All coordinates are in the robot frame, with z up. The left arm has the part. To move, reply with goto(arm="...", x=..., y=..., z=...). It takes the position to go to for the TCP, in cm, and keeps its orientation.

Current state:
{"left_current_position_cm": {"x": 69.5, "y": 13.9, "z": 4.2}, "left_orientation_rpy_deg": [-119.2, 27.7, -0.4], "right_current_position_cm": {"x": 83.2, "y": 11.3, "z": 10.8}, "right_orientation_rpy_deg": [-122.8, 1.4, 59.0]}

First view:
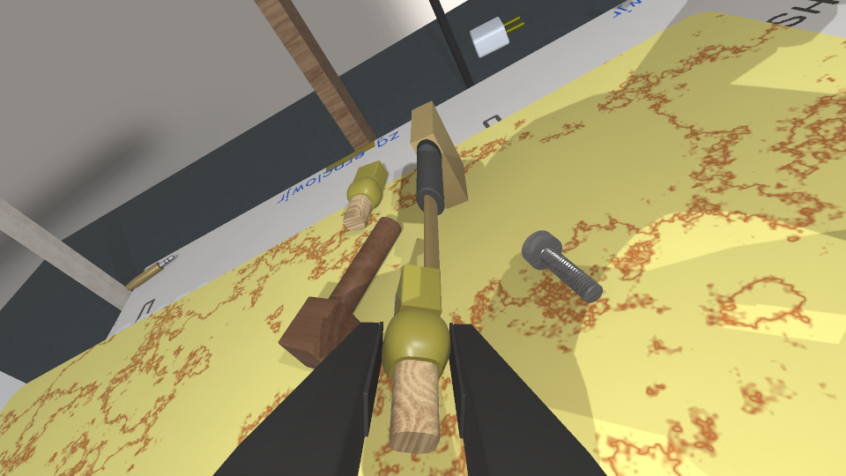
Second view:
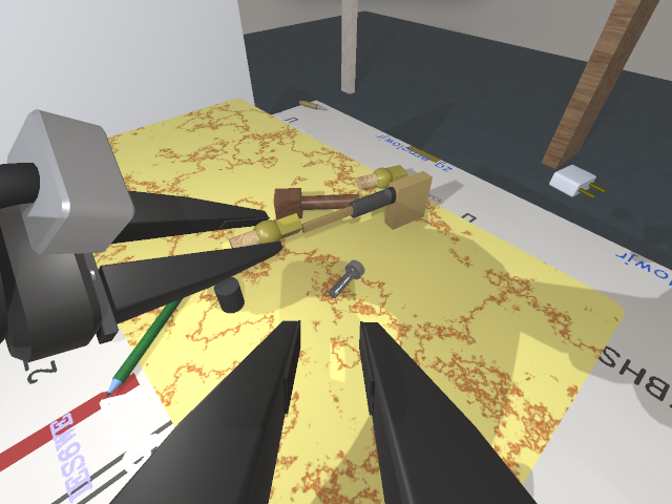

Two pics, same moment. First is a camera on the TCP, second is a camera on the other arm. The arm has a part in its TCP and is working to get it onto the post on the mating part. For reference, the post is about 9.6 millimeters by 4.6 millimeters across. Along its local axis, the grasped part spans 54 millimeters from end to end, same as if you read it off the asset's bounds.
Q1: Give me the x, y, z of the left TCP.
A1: {"x": 69.5, "y": 13.9, "z": 4.2}
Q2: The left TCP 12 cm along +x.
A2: goto(arm="left", x=81.5, y=13.9, z=4.2)
